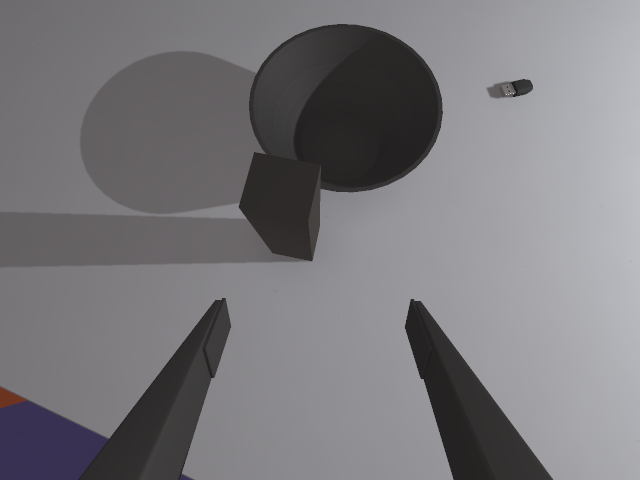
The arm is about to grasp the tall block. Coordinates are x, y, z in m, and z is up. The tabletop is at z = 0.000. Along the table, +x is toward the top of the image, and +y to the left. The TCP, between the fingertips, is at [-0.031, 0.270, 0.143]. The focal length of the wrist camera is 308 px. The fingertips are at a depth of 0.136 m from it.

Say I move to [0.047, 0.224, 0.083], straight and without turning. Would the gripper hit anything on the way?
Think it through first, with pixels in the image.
Path of the gripper's tip: [318, 312] to [384, 197]
Height above the table: 0.143 m to 0.083 m
After 0.061 m, a finger hits the tall block at [293, 223].
Answer: Yes

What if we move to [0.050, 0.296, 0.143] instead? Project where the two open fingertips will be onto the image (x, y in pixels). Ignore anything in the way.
[187, 147] and [344, 149]

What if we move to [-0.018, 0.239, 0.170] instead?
[294, 275] and [508, 276]
